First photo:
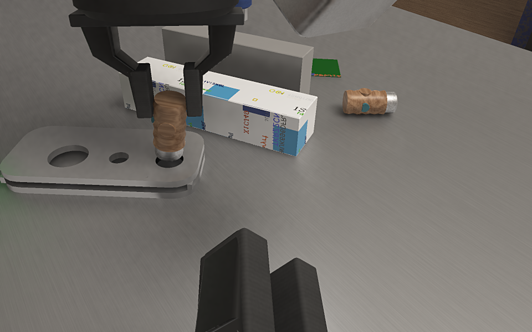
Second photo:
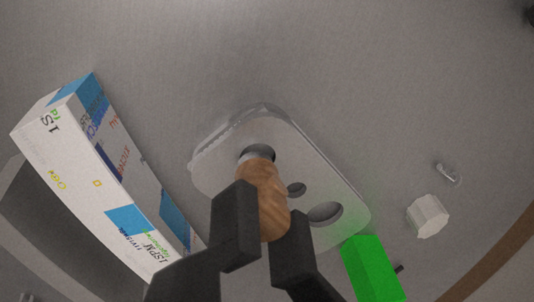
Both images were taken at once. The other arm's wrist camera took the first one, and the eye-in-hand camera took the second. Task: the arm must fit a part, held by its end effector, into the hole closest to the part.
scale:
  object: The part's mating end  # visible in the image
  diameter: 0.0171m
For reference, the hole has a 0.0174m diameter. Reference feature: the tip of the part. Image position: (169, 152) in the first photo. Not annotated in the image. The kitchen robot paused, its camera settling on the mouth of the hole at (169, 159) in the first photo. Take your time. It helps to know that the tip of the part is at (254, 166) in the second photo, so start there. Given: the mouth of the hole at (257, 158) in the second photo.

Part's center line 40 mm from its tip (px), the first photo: (170, 99)
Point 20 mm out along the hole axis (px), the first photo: (166, 132)
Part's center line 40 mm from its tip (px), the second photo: (265, 224)
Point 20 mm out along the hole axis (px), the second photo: (264, 187)
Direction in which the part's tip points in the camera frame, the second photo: [-0.12, -0.45, 0.89]
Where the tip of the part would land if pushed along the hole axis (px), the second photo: (254, 162)
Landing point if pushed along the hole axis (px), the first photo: (169, 157)
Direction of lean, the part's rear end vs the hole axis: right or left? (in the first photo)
Right
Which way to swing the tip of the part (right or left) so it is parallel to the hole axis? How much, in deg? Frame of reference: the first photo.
Right, 6 deg
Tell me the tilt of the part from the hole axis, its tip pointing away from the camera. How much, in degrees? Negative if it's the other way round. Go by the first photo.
6
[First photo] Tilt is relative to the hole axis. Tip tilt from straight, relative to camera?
6° away from the camera.
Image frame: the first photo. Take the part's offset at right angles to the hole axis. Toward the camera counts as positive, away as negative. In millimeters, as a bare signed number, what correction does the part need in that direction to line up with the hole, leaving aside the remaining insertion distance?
2.8
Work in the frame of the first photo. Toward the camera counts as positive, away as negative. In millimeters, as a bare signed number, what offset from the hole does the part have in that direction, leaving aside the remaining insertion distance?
-2.8
